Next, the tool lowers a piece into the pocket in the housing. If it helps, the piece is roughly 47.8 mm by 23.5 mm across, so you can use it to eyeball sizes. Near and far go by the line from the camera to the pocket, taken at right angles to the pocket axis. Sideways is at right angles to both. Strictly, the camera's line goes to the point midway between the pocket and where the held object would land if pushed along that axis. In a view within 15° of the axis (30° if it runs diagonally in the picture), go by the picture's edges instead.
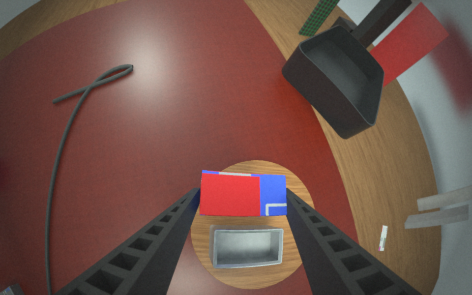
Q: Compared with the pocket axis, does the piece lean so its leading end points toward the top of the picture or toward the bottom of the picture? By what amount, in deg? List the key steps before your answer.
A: Leading end at [233, 200]
30 mm back along its center line: [244, 195]
If it were straight, that would be at [246, 198]
The difference has a component of 2.2 px toward the top of the picture
At about 1.77 px/mm, that's 2.2 / 1.77 = 1.2 mm
Its back end leans asin(1.2 / 30) = 2° that way, so its leading end points toward the bottom of the picture
So: 2 deg down

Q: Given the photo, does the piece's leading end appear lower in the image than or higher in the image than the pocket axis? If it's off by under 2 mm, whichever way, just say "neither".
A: higher

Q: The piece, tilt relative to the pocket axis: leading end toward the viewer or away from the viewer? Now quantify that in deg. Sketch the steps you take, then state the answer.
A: Leading end at [233, 200]
30 mm back along its center line: [244, 195]
If it were straight, that would be at [246, 198]
The difference has a component of 3.2 px toward the viewer
At about 1.74 px/mm, that's 3.2 / 1.74 = 1.8 mm
Its back end leans asin(1.8 / 30) = 3° that way, so its leading end points away from the viewer
So: 3 deg away

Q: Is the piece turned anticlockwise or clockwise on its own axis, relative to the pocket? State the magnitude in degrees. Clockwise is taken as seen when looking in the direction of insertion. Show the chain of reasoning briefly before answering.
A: Across its leading end, its midline runs from [233, 216] to [233, 184]
Matched to the pocket, that would run from [233, 216] to [234, 184]
So it's rolled about 1° anticlockwise
So: 1 deg anticlockwise

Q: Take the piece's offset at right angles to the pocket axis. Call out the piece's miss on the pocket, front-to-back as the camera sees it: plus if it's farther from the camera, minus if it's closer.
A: -26.6 mm

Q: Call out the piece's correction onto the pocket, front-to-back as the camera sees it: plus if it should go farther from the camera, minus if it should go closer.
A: +26.6 mm
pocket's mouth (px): [250, 249]
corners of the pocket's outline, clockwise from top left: [218, 233], [280, 231], [279, 260], [217, 265]
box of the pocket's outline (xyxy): [217, 231, 280, 265]
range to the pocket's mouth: 13.9 cm
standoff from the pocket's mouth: 2.8 mm
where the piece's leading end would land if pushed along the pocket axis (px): [232, 200]
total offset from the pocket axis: 39.9 mm
